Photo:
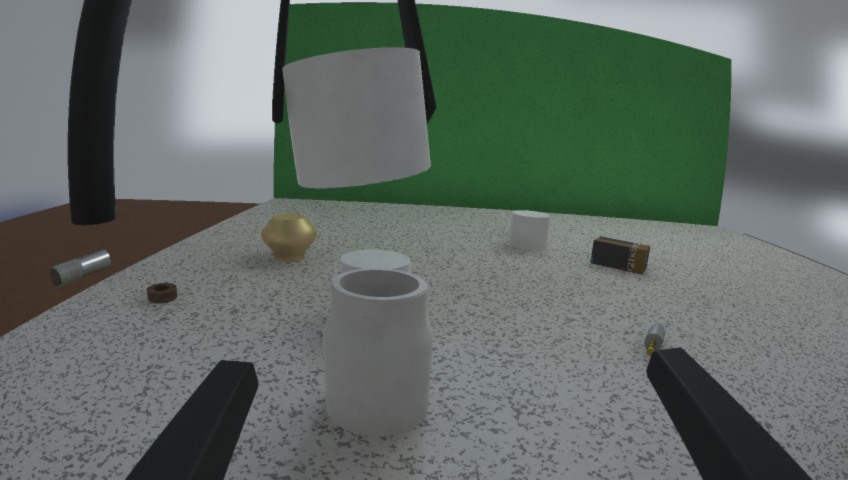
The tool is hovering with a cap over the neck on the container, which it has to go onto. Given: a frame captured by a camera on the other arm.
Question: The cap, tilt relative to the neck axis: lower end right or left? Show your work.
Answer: Lower end at (364, 173)
30 mm back along its center line: (351, 65)
If it were straight, that would be at (369, 65)
The difference has a component of 17.7 px left
At about 3.67 px/mm, that's 17.7 / 3.67 = 4.8 mm
Its rear end leans asin(4.8 / 30) = 9° that way, so its lower end points right
=> Right

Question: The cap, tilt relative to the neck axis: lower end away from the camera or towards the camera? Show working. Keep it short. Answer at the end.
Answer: If it were straight, the cap would be seen about 85° from end-on
It's seen about 82° from end-on
Its rear end leans 85 - 82 = 3° towards the camera, so its lower end points away from the camera
=> Away

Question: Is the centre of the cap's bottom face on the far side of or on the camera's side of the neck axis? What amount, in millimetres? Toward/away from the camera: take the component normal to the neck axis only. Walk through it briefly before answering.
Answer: Lower end at (364, 173), neck at (379, 282)
Gap along the axis ≈ 36.4 mm
Pushed straight on, it lands at (361, 297)
Its miss has a component of 15.1 px towards the camera
Scale that way ≈ 1.12 px/mm
Offset = 15.1 / 1.12 = 13.5 mm
=> 13.5 mm to the camera's side

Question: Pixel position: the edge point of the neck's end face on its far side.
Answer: (378, 268)

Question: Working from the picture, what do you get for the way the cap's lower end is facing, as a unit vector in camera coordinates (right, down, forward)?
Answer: [0.10, 0.95, 0.30]

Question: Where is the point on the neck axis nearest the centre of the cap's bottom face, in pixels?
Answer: (383, 170)
